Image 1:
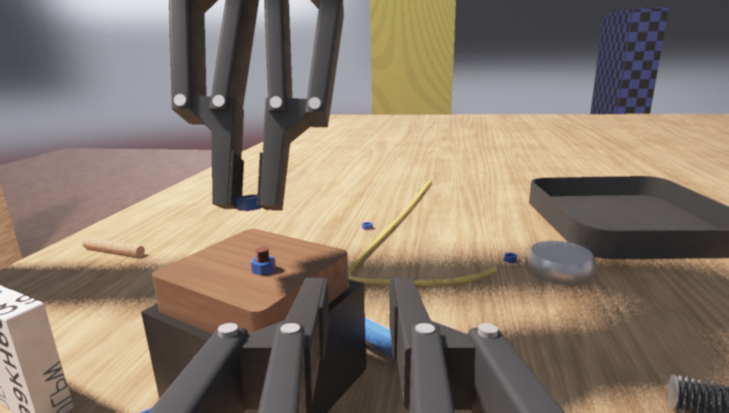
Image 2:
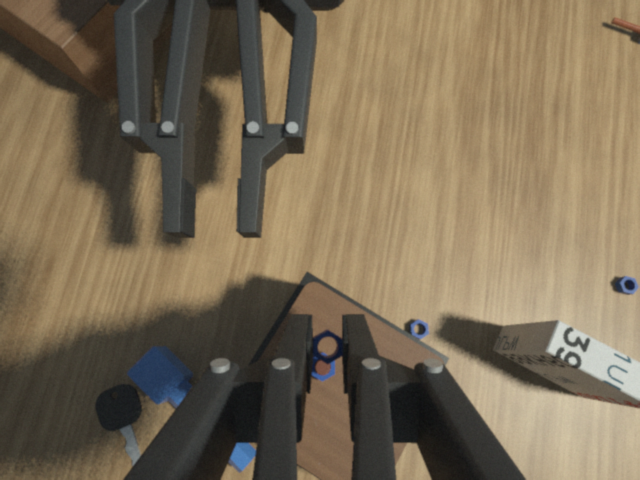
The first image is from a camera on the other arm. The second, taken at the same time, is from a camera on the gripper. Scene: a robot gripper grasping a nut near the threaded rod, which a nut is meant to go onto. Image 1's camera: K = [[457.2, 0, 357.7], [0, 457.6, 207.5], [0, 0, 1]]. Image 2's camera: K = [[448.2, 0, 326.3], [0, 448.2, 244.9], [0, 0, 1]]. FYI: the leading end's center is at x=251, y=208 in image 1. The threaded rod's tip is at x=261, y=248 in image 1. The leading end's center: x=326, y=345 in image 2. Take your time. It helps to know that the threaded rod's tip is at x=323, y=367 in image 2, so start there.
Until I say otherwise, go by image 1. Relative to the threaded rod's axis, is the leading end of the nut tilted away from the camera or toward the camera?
toward
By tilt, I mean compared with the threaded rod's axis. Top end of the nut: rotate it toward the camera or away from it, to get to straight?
Toward
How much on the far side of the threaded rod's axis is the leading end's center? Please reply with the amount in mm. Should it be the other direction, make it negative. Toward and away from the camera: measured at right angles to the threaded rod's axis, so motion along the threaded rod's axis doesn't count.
-7.8
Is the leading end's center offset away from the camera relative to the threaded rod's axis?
no
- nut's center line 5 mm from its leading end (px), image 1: x=249, y=196
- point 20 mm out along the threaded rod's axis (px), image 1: x=257, y=205
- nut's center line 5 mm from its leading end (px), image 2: x=328, y=347
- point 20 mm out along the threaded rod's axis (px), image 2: x=325, y=370
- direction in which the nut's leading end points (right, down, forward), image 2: [-0.09, 0.11, 0.99]
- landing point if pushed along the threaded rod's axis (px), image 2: x=324, y=345
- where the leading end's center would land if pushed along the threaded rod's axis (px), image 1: x=256, y=256
